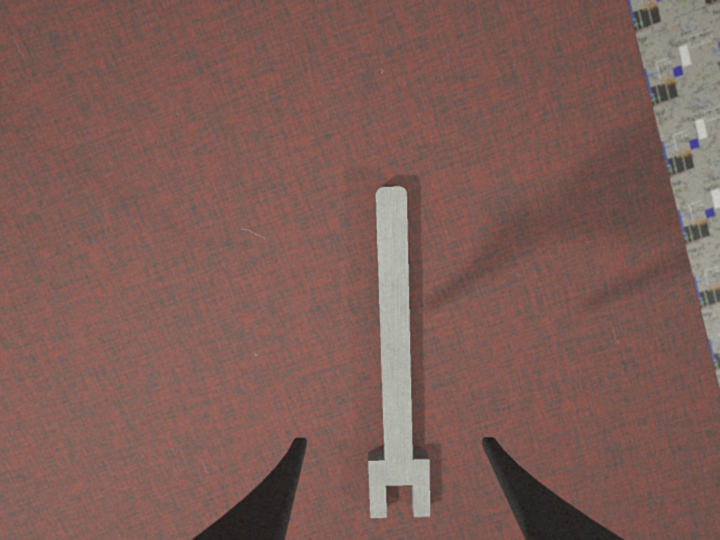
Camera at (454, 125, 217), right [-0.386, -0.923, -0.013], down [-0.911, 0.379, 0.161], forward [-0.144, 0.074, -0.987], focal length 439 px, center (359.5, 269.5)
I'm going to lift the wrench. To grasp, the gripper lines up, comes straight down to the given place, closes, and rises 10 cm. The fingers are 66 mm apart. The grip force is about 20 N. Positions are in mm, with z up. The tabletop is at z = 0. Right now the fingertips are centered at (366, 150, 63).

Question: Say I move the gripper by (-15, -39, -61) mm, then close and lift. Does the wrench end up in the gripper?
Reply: No
